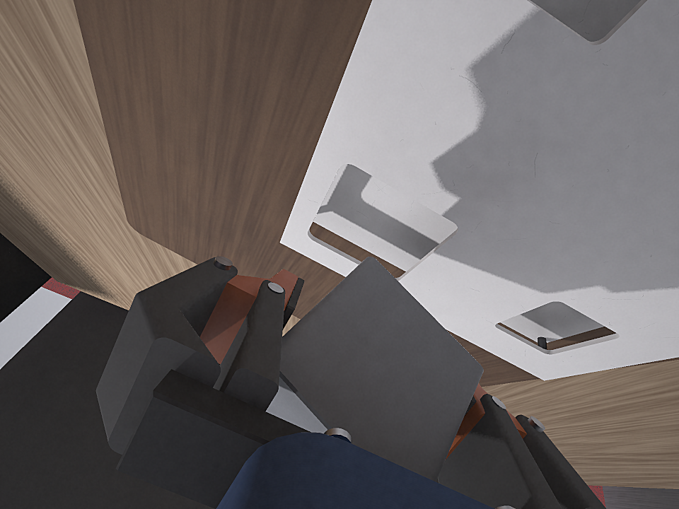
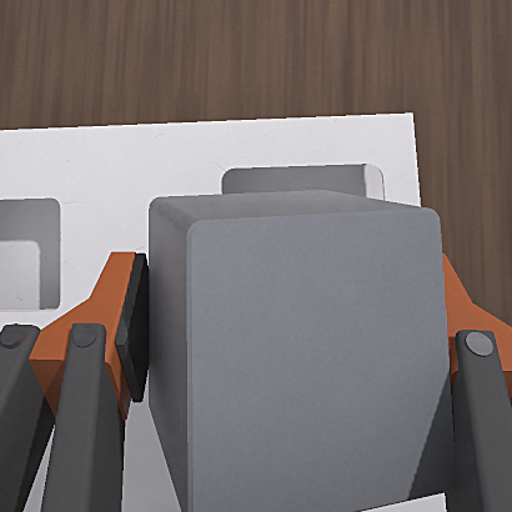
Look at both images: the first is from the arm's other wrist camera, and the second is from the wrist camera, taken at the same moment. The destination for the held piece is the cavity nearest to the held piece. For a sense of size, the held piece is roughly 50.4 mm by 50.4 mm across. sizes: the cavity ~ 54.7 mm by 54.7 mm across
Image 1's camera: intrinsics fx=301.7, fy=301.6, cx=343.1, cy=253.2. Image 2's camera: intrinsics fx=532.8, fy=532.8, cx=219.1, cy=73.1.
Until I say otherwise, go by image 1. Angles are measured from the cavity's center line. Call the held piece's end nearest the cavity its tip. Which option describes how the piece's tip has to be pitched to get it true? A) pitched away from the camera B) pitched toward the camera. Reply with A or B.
B

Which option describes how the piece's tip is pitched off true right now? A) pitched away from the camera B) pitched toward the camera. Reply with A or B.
A

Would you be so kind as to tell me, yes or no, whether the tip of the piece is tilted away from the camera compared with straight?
Yes

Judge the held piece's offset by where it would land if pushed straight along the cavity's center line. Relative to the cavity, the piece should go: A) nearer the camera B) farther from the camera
A

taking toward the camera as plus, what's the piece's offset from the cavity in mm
-3.5 mm

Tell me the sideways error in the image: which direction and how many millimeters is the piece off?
Right, 17.6 mm

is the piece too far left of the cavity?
no

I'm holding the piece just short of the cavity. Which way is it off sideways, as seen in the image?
Right.

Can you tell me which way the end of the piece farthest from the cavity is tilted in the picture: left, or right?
Left

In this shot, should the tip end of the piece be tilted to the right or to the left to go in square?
It should be tilted to the left.
